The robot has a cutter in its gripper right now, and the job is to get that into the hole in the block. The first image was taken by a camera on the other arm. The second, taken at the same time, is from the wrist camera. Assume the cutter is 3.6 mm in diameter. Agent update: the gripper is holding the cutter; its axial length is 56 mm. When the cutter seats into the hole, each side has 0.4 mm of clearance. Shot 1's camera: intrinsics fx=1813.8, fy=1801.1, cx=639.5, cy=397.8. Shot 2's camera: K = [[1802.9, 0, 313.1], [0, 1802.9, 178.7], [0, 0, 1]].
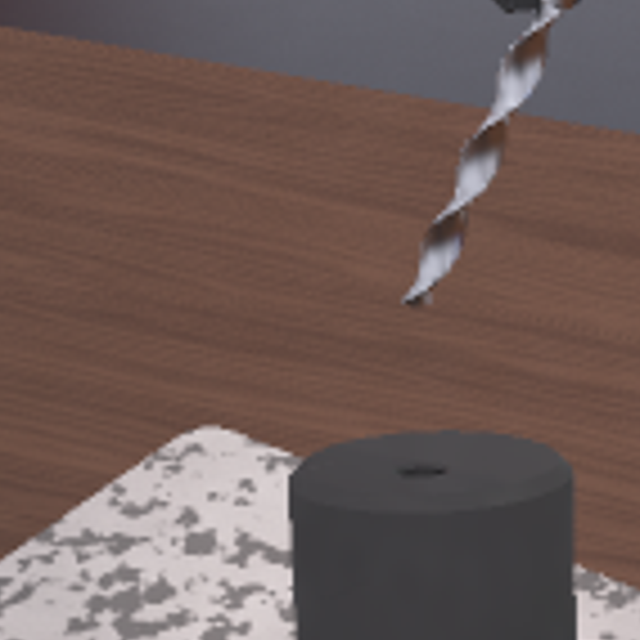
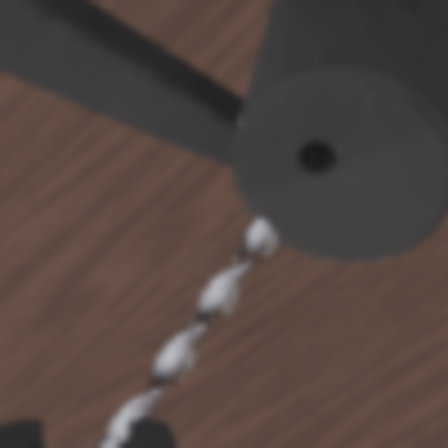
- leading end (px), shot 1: (416, 301)
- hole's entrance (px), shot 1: (421, 469)
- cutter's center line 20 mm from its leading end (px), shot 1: (501, 112)
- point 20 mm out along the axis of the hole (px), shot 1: (413, 264)
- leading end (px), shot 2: (267, 229)
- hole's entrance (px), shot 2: (317, 158)
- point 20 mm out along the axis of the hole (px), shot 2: (297, 254)
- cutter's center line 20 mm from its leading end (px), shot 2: (174, 364)
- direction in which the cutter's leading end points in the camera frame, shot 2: [0.48, -0.69, 0.53]
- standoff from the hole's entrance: 17.1 mm
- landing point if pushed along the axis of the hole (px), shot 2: (286, 149)
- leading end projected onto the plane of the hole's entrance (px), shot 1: (422, 480)

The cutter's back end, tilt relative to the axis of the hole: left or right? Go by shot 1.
right

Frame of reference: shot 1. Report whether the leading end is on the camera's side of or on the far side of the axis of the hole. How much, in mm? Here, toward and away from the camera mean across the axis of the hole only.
3.8 mm to the camera's side

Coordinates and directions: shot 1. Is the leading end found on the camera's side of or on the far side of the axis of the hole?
camera's side

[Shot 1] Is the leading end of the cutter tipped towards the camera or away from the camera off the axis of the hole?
away
